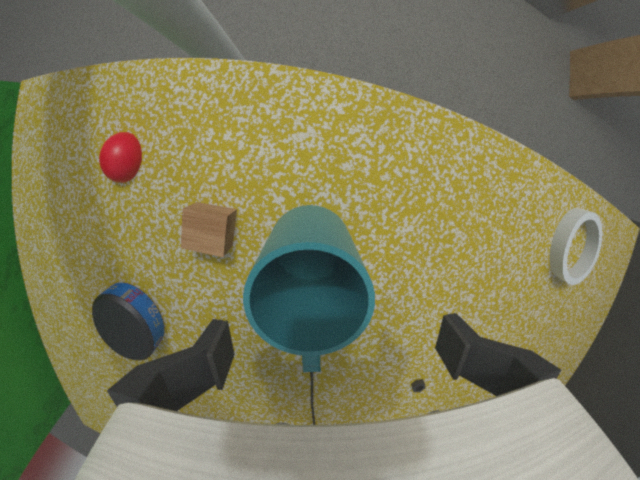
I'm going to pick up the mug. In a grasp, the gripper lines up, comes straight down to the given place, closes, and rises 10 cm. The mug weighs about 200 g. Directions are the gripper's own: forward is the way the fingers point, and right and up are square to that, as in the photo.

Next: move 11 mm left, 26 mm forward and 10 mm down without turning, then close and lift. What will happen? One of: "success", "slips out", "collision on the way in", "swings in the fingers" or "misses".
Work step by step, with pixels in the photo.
Open fingertips: (227, 322) and (396, 320)
Their height above the table: 105 mm
Way in: clear.
Between the pads: nothing. They close 6 mm short of it.
Answer: misses

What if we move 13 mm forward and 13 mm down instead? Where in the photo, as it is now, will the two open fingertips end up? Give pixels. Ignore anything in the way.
(242, 341) and (423, 336)

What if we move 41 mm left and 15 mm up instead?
(141, 300) and (347, 307)

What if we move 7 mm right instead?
(247, 338) and (451, 330)

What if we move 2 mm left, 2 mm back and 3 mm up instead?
(224, 334) and (437, 329)
